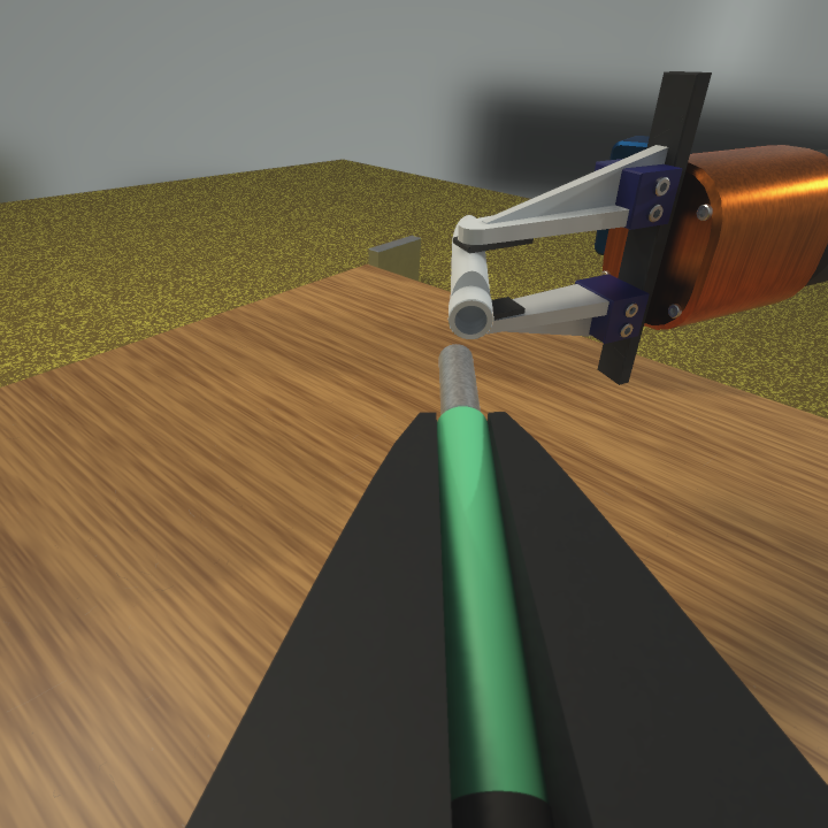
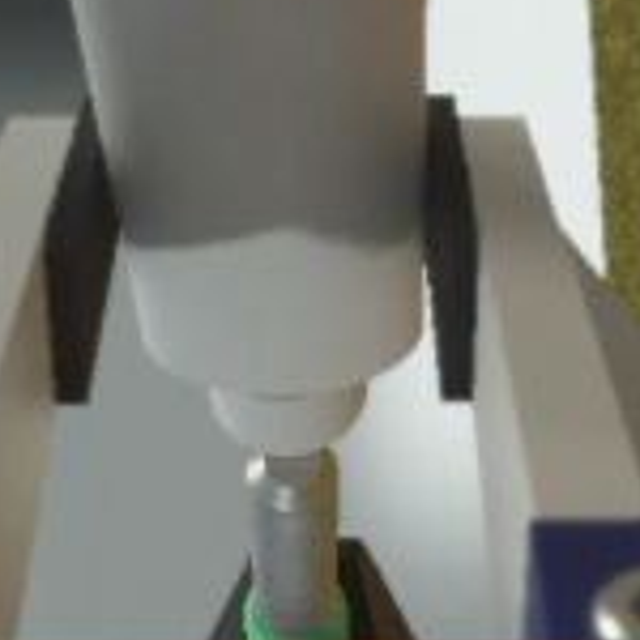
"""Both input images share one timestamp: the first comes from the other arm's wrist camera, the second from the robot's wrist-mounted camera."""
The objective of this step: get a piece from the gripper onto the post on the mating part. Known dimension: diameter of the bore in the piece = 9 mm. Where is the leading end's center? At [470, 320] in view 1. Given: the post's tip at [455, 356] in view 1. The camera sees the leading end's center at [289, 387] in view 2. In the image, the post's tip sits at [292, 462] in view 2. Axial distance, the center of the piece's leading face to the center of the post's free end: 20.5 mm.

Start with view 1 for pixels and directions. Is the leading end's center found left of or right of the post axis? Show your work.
Leading end at [470, 320], post at [455, 356]
Gap along the axis ≈ 20.5 mm
Pushed straight on, it lands at [476, 356]
Its miss has a component of 21.0 px right
Scale that way ≈ 4.04 px/mm
Offset = 21.0 / 4.04 = 5.2 mm
=> right

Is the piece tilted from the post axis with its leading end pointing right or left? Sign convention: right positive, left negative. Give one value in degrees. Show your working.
Leading end at [470, 320]
50 mm back along its center line: [468, 255]
If it were straight, that would be at [461, 260]
The difference has a component of 7.6 px right
At about 2.8 px/mm, that's 7.6 / 2.8 = 2.7 mm
Its rear end leans asin(2.7 / 50) = 3° that way, so its leading end points left
=> -3

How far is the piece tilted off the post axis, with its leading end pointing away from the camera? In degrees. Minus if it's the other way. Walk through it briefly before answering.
Leading end at [470, 320]
50 mm back along its center line: [468, 255]
If it were straight, that would be at [461, 260]
The difference has a component of 4.0 px closer to the camera
At about 2.73 px/mm, that's 4.0 / 2.73 = 1.5 mm
Its rear end leans asin(1.5 / 50) = 2° that way, so its leading end points farther from the camera
=> 2

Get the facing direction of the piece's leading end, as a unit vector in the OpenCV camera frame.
[-0.07, 0.61, -0.79]

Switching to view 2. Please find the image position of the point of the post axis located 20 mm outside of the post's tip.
[289, 336]

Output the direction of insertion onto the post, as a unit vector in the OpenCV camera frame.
[-0.01, 0.63, 0.77]

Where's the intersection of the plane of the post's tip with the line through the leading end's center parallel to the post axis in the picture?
[292, 513]

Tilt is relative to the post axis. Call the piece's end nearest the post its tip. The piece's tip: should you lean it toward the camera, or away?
toward
